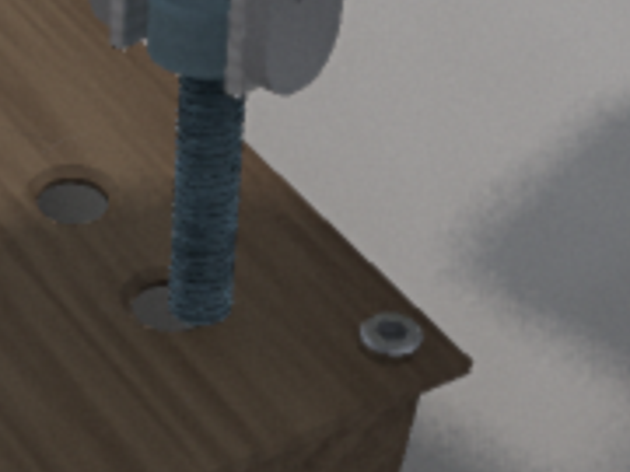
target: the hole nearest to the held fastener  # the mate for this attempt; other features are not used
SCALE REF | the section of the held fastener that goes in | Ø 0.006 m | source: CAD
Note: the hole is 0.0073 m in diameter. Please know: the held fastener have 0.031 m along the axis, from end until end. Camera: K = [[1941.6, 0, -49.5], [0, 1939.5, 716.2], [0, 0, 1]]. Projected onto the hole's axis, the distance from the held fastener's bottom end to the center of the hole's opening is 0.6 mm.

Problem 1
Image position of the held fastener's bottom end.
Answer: (200, 309)
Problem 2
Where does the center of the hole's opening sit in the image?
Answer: (170, 298)
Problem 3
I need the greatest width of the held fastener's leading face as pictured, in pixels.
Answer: 62
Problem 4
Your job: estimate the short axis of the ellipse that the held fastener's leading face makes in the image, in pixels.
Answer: 34
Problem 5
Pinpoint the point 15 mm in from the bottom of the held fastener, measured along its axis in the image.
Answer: (208, 162)
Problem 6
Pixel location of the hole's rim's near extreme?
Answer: (167, 324)
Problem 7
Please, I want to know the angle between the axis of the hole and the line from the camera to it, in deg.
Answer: 49
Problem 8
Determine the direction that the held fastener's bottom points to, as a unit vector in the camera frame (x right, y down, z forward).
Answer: [0.04, 0.71, 0.70]
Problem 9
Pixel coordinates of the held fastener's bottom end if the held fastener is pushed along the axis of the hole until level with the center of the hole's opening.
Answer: (199, 314)
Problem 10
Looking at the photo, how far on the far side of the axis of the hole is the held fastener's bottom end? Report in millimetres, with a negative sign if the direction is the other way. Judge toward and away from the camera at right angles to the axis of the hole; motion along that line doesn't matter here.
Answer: -1.8
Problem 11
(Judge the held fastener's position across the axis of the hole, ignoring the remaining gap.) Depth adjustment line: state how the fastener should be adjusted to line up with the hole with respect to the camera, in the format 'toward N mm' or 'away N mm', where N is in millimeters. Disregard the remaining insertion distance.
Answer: away 1.8 mm
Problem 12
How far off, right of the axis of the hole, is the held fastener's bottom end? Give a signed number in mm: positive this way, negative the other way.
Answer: +2.9
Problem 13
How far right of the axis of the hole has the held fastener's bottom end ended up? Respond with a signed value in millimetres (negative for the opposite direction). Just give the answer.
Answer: +2.9
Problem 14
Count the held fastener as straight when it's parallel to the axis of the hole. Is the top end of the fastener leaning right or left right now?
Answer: Left
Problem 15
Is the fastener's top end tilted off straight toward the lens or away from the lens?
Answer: Away from the lens, 8 degrees.
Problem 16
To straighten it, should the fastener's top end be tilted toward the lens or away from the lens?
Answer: Toward the lens, 8 degrees.
